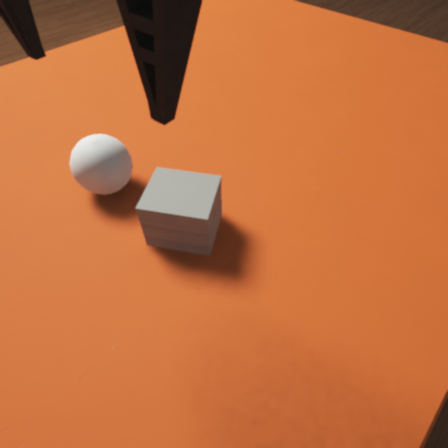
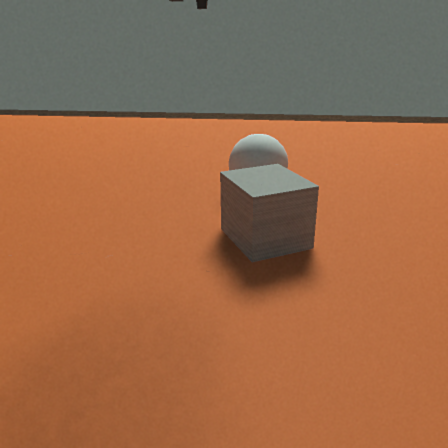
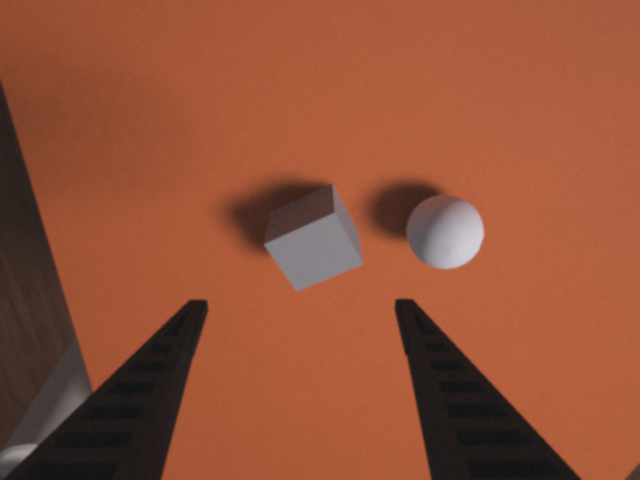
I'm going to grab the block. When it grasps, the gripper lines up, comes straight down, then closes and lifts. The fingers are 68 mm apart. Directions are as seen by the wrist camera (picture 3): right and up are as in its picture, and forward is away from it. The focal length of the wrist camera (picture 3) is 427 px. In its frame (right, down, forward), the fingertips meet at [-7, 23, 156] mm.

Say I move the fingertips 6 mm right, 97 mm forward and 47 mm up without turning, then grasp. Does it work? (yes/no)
no

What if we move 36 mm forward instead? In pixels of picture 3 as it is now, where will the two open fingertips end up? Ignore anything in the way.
[229, 292] and [380, 291]

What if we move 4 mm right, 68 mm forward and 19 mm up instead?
[249, 248] and [379, 248]

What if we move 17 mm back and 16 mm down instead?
[193, 362] and [404, 361]

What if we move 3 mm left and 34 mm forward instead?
[221, 292] and [374, 292]
